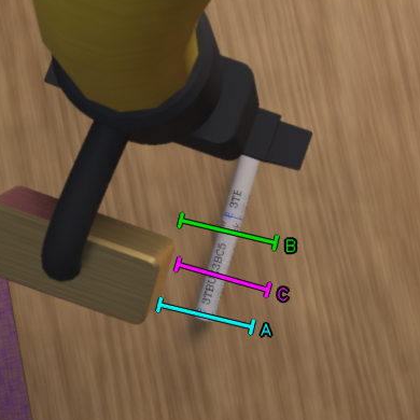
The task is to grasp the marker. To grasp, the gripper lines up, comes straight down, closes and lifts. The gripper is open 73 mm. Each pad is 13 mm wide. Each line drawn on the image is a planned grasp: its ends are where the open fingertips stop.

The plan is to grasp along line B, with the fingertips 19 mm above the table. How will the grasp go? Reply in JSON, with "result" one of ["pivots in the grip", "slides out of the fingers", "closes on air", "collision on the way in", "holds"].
{"result": "closes on air"}
